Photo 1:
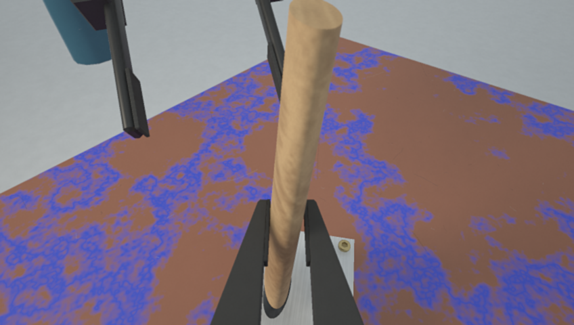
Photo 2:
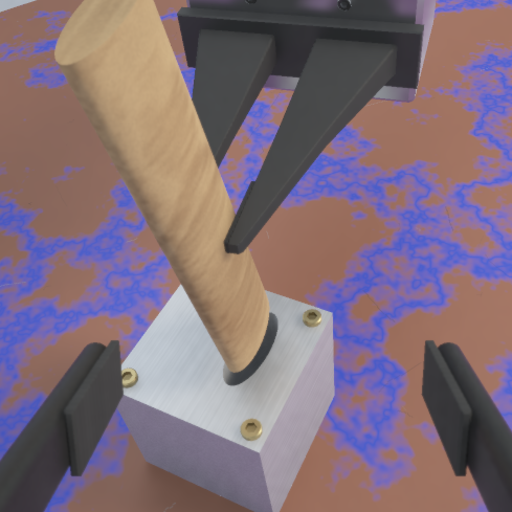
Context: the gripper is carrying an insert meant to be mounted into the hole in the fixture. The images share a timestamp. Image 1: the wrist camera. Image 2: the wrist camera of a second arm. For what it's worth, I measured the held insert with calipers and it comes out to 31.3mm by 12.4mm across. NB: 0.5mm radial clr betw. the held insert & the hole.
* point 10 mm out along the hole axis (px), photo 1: (277, 276)
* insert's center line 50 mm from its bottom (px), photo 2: (204, 236)
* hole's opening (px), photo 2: (251, 347)
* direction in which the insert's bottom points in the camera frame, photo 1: [-0.10, 0.77, 0.63]
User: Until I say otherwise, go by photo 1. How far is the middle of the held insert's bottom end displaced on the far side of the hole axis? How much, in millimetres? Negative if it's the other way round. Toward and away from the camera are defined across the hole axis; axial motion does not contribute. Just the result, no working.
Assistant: +0.1
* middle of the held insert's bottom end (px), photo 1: (277, 275)
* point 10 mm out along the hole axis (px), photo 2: (247, 330)
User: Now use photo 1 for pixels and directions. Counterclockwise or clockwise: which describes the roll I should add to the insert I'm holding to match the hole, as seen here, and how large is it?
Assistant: Clockwise, 10°.
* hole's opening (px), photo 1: (277, 284)
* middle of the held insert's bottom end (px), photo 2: (247, 330)
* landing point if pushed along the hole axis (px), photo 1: (277, 284)
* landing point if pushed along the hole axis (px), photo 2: (251, 347)
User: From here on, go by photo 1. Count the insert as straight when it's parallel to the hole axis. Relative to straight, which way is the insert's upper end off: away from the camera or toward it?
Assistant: Its upper end is off away from the camera.
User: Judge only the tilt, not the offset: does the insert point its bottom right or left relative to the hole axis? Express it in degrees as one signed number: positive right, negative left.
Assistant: -6
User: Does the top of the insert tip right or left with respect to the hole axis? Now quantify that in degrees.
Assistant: right, 6 degrees
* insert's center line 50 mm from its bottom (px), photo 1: (287, 205)
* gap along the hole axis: 10.3 mm
